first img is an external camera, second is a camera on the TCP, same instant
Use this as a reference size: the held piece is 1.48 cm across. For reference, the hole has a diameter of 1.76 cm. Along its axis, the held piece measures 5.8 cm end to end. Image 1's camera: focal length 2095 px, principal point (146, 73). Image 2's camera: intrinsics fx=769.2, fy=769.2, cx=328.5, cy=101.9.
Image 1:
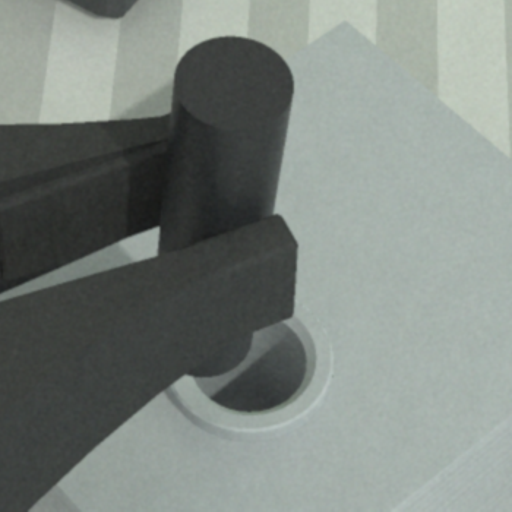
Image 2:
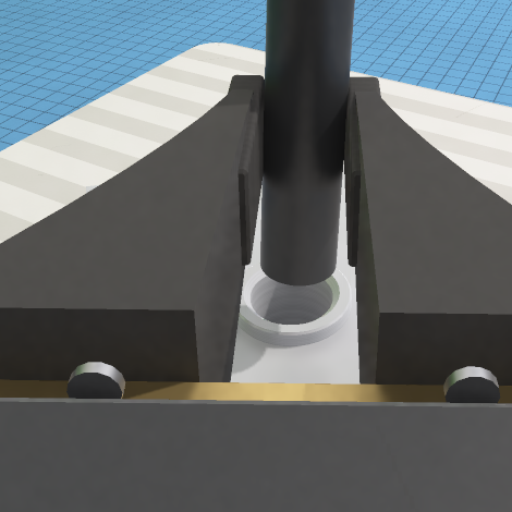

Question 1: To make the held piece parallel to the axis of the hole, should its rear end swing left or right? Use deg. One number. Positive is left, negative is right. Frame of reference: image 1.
3.9

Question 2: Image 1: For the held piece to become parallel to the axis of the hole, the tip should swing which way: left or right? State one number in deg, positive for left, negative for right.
-3.9

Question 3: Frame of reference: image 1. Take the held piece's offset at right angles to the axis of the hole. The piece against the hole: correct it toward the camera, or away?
away

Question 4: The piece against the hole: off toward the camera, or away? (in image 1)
toward the camera

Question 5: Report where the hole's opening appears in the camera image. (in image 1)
(248, 356)

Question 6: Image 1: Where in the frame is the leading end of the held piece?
(201, 333)

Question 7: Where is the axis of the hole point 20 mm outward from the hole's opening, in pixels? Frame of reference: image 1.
(251, 281)

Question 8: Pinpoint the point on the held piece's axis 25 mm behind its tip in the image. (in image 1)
(214, 233)

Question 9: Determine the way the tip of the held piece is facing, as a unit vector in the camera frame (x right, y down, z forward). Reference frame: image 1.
[-0.05, 0.63, 0.78]

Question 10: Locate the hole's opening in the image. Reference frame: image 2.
(291, 291)

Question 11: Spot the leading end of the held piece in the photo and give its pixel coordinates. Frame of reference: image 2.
(298, 262)

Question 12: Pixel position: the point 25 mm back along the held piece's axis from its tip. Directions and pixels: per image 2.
(303, 147)

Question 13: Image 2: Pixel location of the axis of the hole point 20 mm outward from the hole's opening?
(291, 212)

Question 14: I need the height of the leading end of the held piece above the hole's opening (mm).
14.2 mm

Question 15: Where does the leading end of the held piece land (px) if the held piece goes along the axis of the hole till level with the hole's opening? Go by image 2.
(298, 319)

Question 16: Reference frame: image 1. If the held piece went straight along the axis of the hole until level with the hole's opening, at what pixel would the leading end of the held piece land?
(201, 384)

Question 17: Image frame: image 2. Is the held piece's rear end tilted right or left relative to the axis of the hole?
right
